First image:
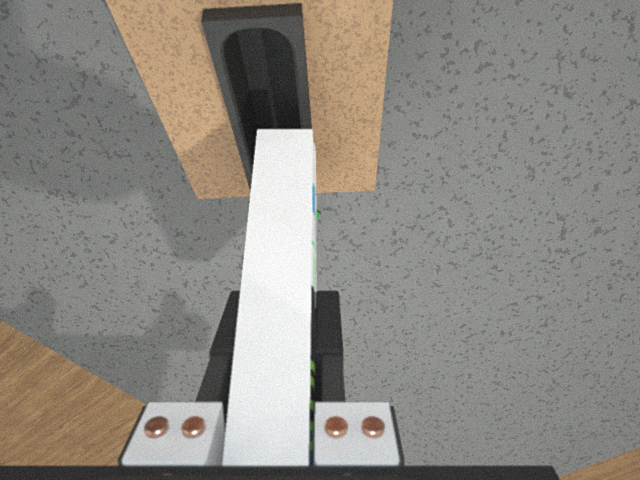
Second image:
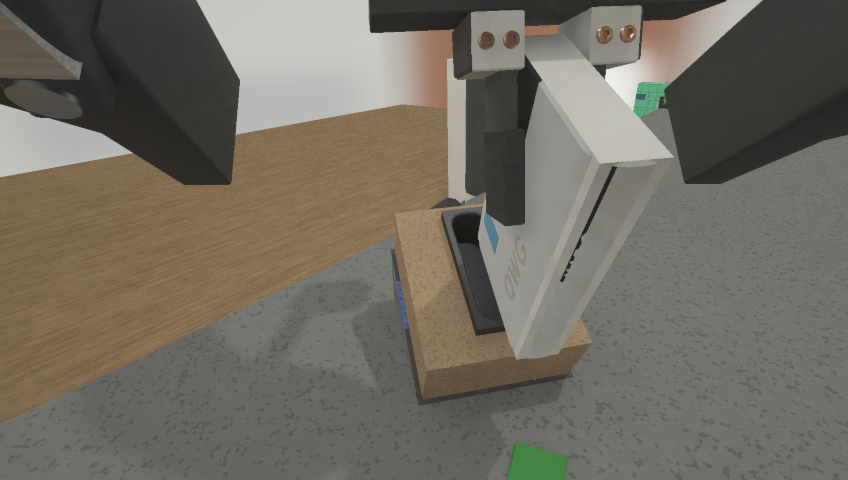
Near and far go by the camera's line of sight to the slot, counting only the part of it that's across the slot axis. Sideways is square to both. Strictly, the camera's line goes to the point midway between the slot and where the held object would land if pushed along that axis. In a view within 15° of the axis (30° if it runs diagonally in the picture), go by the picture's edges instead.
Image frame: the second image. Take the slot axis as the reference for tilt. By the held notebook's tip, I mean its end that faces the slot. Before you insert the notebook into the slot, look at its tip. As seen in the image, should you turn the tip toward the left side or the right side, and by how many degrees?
The left side, 2 degrees

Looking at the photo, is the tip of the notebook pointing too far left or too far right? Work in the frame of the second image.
It's pointing too far right.

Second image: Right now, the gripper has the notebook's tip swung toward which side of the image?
Right

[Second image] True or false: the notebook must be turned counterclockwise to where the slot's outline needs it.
True

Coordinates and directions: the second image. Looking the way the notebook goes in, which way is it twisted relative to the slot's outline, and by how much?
Clockwise, 3°

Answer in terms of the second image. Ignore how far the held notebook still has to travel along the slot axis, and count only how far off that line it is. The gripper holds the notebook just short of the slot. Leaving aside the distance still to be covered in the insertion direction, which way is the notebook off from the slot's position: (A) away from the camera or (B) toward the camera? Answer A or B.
B

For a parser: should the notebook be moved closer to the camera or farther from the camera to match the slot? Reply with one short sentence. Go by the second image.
It should be moved farther from the camera.

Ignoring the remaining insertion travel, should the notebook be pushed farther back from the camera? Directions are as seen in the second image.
Yes.

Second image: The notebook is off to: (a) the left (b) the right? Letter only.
b

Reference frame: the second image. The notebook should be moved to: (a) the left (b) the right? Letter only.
a
